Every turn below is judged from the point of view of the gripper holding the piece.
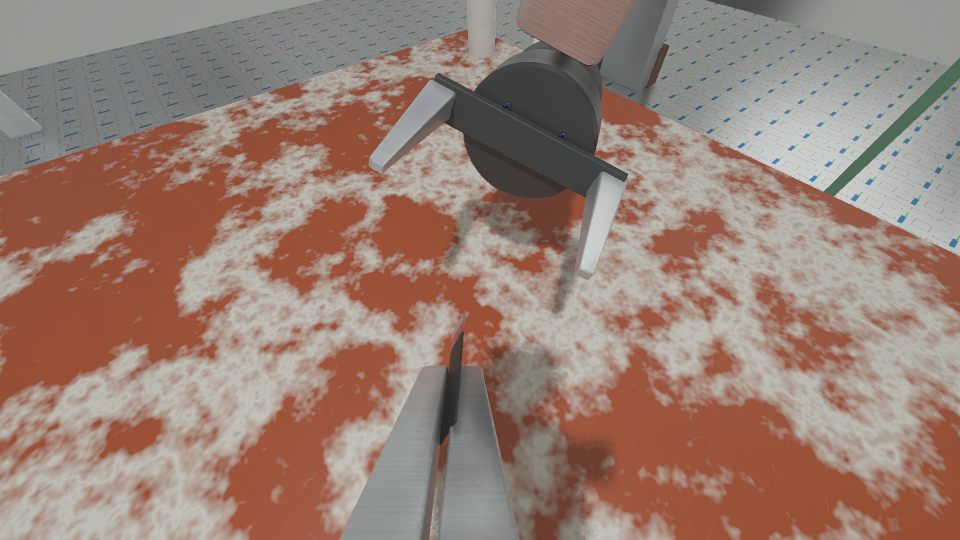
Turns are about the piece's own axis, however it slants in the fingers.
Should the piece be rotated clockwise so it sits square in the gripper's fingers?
No
